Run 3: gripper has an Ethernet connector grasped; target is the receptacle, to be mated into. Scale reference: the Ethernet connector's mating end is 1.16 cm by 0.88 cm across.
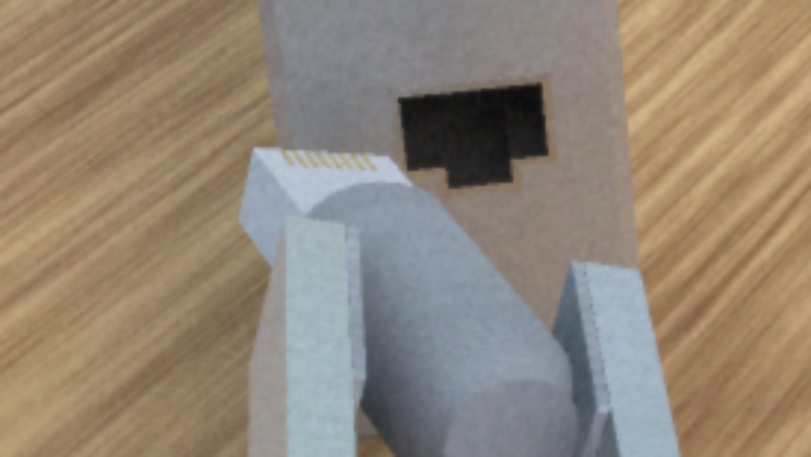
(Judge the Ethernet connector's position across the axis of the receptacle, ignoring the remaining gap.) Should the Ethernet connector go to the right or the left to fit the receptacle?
It should go to the right.
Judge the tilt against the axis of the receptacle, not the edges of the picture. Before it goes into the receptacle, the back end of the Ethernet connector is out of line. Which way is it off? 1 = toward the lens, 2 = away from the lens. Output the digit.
1
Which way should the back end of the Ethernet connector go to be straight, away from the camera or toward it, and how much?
Away from the camera, 2 degrees.
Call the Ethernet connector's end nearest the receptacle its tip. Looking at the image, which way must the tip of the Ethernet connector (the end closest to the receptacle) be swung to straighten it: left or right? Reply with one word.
right
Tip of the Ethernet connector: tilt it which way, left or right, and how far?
16° to the right
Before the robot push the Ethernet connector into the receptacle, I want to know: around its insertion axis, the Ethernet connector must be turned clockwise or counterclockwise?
Counterclockwise
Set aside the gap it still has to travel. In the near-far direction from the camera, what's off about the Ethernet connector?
It's too far from the camera.
